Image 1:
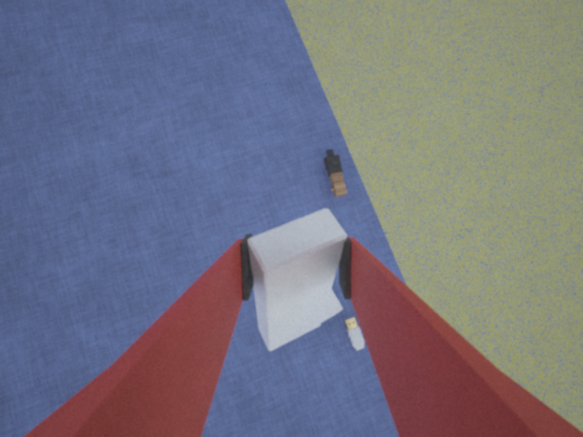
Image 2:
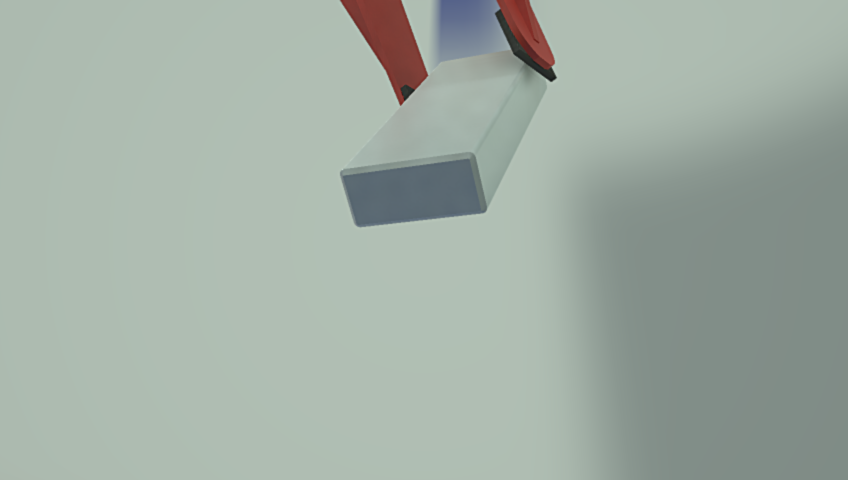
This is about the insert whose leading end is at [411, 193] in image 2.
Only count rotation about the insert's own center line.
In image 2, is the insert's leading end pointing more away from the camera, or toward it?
Toward
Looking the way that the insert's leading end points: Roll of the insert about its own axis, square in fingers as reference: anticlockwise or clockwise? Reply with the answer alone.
Anticlockwise
